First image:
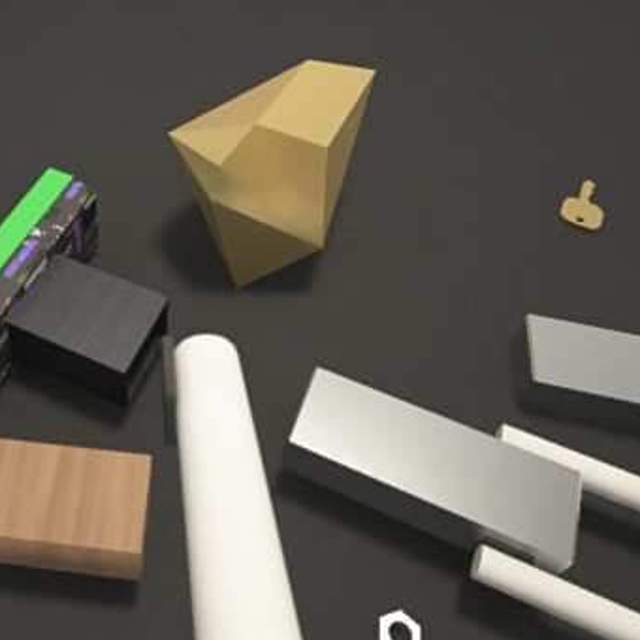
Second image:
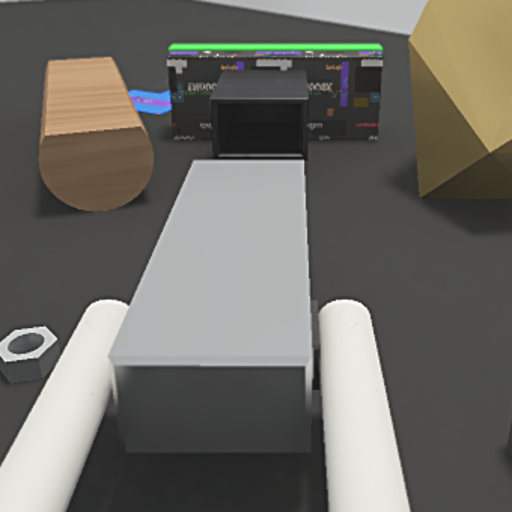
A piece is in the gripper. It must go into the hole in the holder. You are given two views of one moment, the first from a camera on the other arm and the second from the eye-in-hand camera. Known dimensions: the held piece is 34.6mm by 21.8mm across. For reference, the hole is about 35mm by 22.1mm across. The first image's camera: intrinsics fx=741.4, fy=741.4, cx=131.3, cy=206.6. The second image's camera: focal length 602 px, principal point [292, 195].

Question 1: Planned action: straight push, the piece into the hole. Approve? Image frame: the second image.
Yes. It's lined up and straight, so push it straight in.
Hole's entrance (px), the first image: [147, 352]
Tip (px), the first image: [297, 415]
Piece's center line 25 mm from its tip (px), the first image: [360, 442]
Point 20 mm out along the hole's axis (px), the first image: [191, 371]
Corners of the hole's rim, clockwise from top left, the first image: [165, 306], [164, 336], [129, 399], [128, 371]
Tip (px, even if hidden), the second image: [250, 190]
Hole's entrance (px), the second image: [259, 130]
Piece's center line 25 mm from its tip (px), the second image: [244, 225]
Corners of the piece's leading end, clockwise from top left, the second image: [198, 162], [300, 162], [300, 218], [201, 217]
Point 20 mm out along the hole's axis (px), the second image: [257, 145]
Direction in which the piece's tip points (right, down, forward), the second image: [0.00, -0.40, 0.92]
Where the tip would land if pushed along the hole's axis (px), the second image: [259, 130]
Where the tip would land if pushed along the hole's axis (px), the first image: [147, 352]

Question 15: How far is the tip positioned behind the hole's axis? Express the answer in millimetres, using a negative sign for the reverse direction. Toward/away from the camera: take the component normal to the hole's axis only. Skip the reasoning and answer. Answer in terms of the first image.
0.0

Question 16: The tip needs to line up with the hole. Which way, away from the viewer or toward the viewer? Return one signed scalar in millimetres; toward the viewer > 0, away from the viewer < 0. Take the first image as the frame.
0.0
